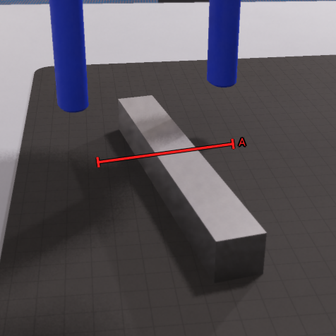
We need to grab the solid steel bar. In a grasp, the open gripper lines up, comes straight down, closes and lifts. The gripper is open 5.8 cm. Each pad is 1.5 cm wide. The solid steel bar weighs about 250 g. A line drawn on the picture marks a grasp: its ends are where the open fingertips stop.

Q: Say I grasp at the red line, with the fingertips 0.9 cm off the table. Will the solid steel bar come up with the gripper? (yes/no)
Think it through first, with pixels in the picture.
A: Open fingertips: [98, 162] and [232, 143]
Way in: clear.
The fingers overlap it by 0.6 cm from their tips.
Width at the pads: 1.6 cm
Once gripped, the pads press on it head-on.
Weight: about 250 g
Center of mass: [176, 169], 1.3 cm horizontally from the middle of where it's gripped
The pads can hold that.
Answer: yes
